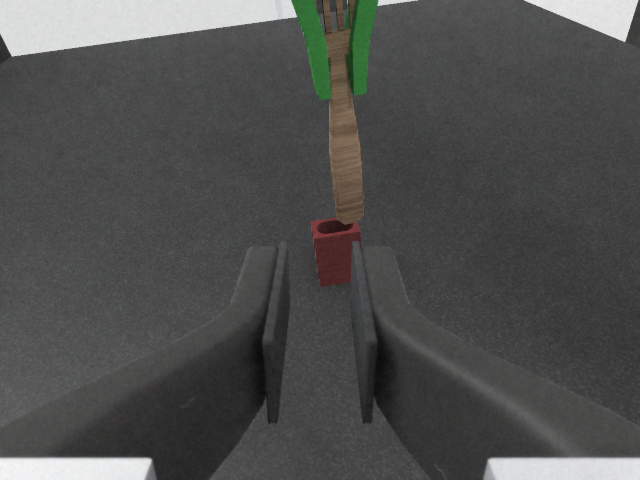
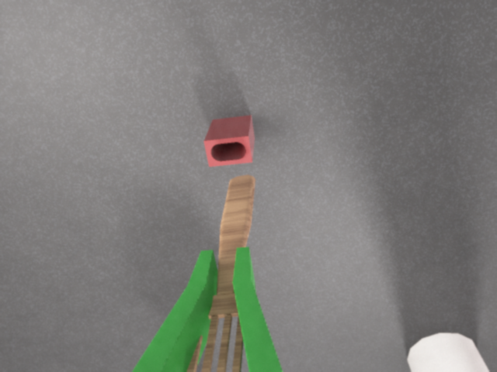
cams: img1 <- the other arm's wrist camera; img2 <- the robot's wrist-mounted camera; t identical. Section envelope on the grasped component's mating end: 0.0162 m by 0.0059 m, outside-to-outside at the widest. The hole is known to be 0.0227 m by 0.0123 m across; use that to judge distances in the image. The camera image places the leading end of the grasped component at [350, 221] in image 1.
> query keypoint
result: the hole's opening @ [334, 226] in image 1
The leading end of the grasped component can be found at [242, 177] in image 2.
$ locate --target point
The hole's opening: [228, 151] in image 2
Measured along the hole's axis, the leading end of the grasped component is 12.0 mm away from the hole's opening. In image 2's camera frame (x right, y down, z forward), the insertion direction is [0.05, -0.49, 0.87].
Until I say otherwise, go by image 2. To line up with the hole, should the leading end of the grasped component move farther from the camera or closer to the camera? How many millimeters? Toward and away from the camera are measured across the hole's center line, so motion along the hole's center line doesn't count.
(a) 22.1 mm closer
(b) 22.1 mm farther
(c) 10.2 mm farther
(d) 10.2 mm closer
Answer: d
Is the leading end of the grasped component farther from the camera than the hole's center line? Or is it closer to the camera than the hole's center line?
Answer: farther
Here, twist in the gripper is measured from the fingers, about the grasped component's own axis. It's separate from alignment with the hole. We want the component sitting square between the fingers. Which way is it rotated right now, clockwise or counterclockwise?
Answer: Right now it's rotated counterclockwise, by 4.5°.
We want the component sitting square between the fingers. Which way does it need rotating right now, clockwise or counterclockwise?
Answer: It needs rotating clockwise, by 4.5°.
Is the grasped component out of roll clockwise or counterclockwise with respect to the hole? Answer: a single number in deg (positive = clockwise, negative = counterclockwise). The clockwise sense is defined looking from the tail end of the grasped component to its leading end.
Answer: -4.5
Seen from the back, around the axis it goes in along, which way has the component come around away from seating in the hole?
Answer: Counterclockwise
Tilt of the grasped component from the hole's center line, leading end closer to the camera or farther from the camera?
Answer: closer
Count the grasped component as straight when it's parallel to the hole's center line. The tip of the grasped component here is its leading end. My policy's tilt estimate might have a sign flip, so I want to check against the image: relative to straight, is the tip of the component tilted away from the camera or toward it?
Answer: The tip is tilted toward the camera.
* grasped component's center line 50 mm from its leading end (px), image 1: [344, 145]
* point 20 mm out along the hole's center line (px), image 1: [332, 199]
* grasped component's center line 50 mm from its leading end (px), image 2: [235, 228]
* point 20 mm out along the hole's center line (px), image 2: [225, 165]
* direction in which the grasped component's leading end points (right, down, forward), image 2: [0.06, -0.53, 0.84]
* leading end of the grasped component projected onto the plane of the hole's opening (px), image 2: [244, 169]
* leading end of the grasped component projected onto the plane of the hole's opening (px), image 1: [351, 237]
